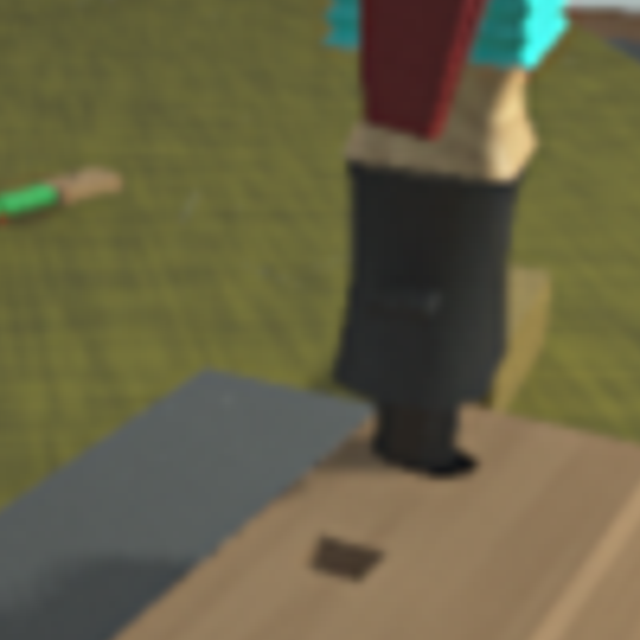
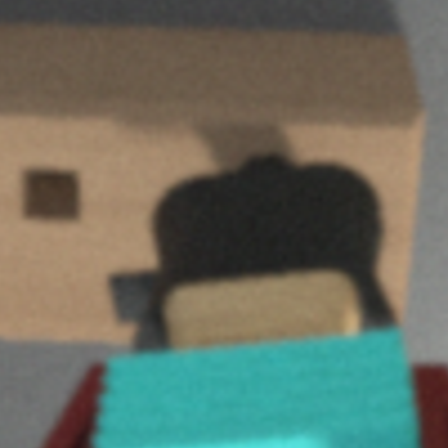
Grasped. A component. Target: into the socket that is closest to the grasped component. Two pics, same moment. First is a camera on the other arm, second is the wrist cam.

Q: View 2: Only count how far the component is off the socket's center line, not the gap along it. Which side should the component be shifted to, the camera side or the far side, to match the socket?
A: The far side, 3 mm.
